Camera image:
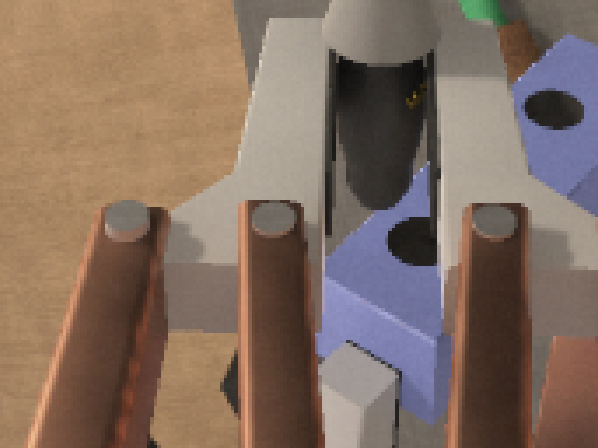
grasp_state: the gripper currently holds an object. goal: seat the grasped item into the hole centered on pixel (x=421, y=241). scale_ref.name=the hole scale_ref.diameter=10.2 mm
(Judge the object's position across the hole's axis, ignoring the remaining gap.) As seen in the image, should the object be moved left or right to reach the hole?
Right

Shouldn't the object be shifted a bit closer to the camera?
No

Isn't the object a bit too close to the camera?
Yes
